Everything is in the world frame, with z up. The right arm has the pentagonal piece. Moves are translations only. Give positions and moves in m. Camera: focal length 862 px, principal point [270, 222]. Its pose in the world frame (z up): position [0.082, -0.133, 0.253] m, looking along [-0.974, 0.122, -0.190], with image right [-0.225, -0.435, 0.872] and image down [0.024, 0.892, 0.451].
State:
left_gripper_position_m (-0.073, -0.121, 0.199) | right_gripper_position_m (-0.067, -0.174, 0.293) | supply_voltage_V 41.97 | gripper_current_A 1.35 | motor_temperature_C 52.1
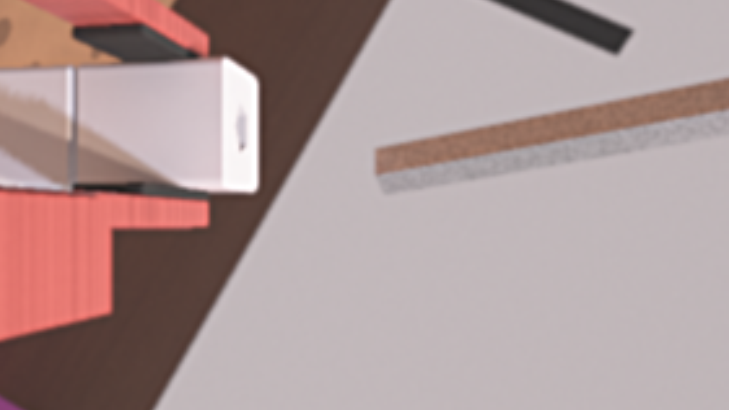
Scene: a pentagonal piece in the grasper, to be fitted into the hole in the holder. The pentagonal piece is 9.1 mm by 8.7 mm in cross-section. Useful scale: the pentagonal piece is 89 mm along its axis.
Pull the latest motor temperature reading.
52.1 C
